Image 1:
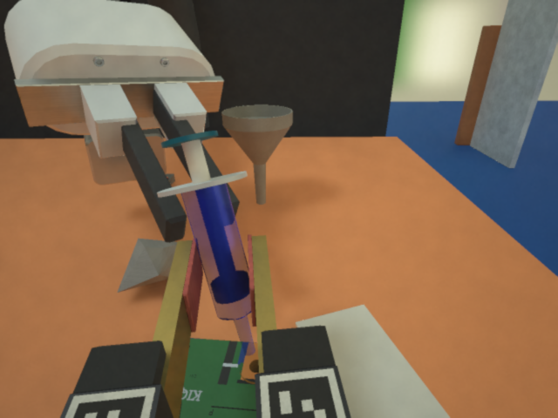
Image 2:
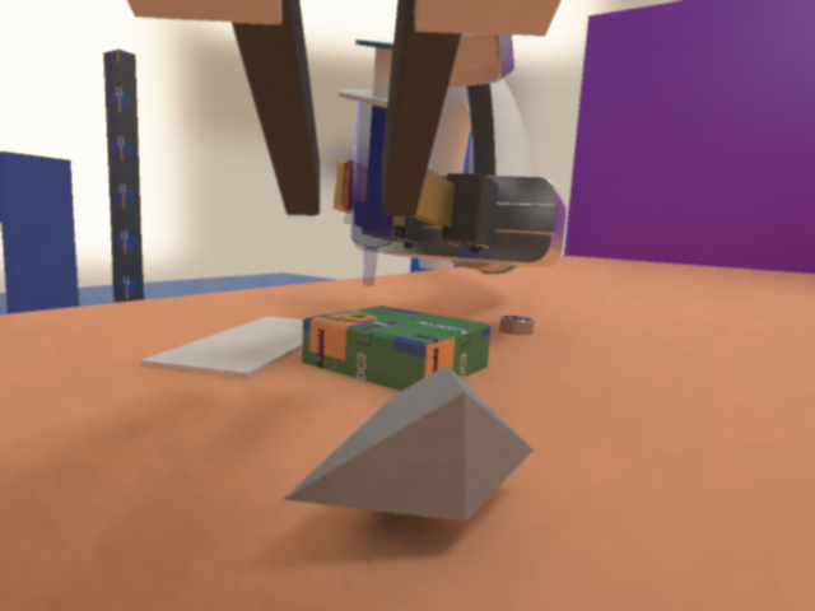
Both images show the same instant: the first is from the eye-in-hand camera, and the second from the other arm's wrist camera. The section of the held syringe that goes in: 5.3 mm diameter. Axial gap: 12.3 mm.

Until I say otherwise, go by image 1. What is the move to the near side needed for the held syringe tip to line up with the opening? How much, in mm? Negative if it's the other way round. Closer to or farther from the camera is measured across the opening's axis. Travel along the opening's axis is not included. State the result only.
-3
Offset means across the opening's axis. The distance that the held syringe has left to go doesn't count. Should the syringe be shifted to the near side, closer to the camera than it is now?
No
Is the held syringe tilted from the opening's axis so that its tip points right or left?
right
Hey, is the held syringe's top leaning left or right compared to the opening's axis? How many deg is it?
10° left
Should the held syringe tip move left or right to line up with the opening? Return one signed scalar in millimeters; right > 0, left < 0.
2
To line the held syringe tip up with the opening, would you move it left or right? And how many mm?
2 mm right
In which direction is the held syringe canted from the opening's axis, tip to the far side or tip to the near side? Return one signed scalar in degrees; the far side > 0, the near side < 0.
-17
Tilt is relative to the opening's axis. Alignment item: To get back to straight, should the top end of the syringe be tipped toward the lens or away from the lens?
The top end should be tipped 17° toward the lens.
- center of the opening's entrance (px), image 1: (256, 366)
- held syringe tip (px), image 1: (249, 352)
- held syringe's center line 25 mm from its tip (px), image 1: (232, 291)
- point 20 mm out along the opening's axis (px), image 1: (254, 330)
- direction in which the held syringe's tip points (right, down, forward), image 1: [0.23, 0.96, 0.19]
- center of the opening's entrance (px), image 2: (358, 316)
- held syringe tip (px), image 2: (368, 284)
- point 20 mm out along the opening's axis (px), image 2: (360, 263)
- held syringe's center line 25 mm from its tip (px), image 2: (373, 220)
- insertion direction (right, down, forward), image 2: [-0.05, 0.99, 0.16]
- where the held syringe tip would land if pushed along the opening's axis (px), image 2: (367, 316)
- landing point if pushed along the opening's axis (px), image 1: (251, 373)
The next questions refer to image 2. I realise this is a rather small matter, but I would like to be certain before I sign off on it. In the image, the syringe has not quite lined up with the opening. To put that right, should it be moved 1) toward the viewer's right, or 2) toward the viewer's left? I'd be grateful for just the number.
2
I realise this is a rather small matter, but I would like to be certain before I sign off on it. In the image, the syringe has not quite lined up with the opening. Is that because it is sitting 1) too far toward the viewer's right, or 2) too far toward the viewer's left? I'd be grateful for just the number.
1
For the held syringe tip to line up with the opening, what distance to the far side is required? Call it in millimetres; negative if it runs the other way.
-2
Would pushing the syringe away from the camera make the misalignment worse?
Yes
